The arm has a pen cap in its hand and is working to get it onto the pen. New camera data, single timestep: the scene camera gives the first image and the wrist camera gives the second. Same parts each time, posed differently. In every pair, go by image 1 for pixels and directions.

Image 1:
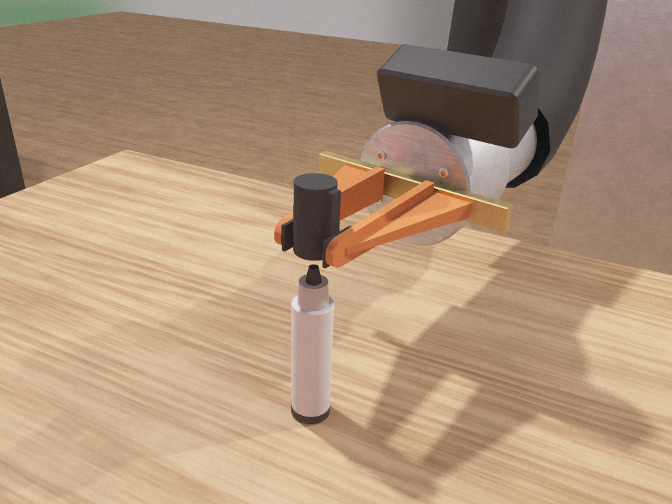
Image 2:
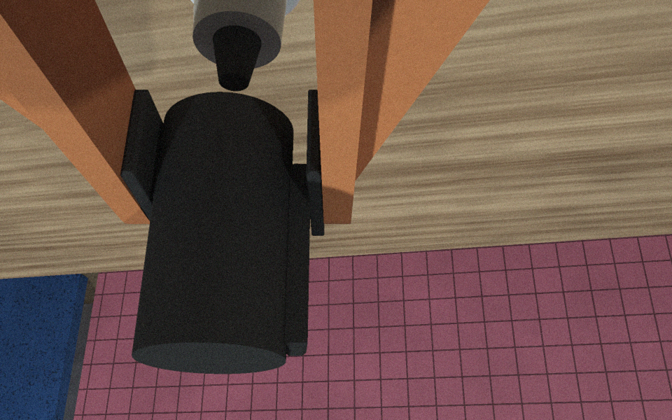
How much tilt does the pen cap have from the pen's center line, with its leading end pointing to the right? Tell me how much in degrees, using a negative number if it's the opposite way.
0
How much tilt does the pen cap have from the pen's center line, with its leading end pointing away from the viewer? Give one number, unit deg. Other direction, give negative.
0
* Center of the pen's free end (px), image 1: (313, 266)

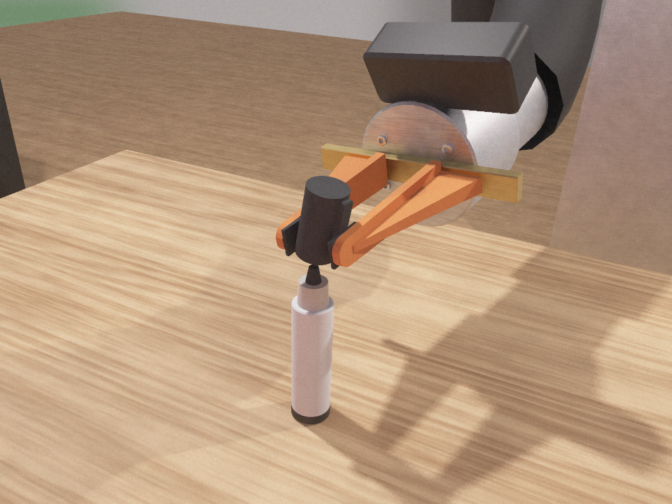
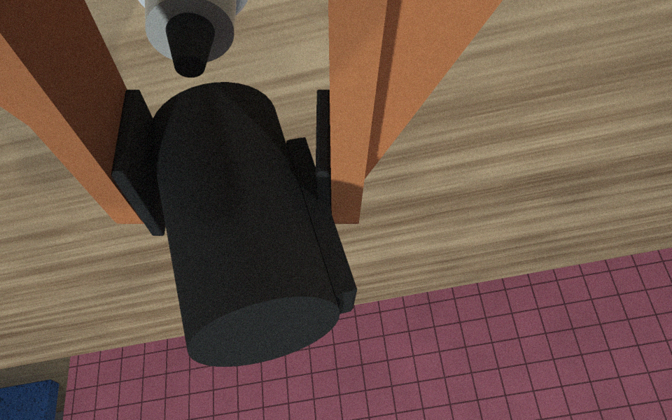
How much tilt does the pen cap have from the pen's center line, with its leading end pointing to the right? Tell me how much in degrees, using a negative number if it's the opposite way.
-8
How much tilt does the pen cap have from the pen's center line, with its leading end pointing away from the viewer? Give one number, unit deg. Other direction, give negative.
7
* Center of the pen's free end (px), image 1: (313, 266)

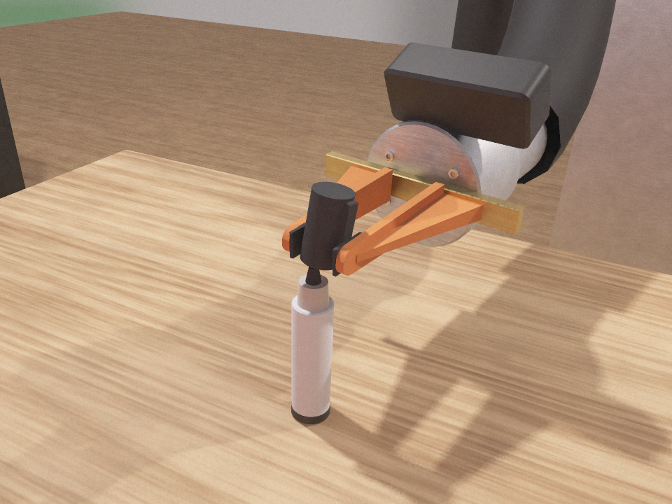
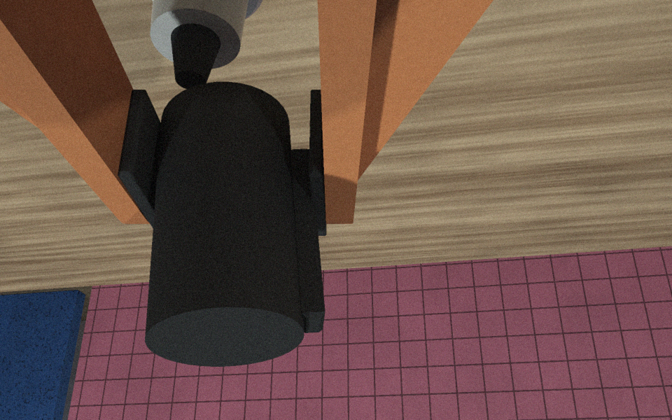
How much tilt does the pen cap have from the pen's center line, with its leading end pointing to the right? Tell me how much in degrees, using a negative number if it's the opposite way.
-8
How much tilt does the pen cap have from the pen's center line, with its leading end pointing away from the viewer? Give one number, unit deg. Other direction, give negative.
-2
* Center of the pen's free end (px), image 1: (313, 266)
